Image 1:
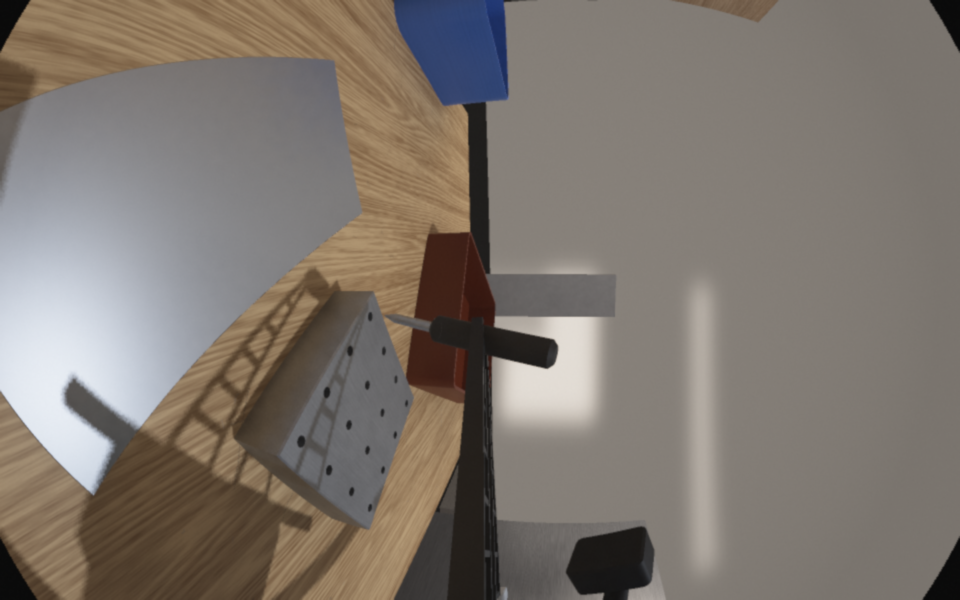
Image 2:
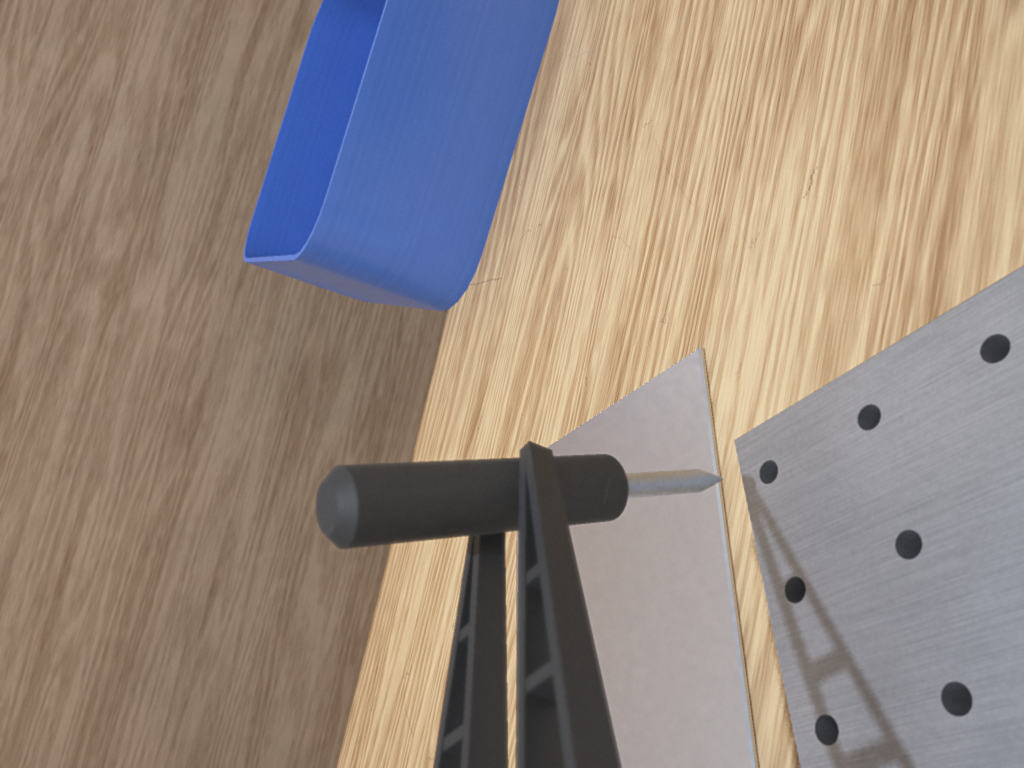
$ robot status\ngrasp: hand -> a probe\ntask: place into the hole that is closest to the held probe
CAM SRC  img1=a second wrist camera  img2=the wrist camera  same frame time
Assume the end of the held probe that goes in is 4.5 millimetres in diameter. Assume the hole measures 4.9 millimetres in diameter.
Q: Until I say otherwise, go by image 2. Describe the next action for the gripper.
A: Tilt the probe's rear end 13 deg up in the image and 9 deg farther from the camera, pivoting on its tip. Shift the probe 3.9 mm up in the image and 1.1 mm closer to the camera. Then guide it straight in.
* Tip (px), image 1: [384, 315]
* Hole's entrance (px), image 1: [370, 316]
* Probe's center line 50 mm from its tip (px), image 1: [480, 338]
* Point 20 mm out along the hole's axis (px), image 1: [406, 317]
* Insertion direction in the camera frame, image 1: [-0.98, -0.01, 0.19]
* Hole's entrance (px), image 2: [768, 472]
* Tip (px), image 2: [721, 478]
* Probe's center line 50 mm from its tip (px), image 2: [510, 494]
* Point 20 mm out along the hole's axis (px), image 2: [692, 448]
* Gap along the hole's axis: 10.2 mm
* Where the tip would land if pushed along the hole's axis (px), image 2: [759, 489]
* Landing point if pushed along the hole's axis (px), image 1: [366, 314]
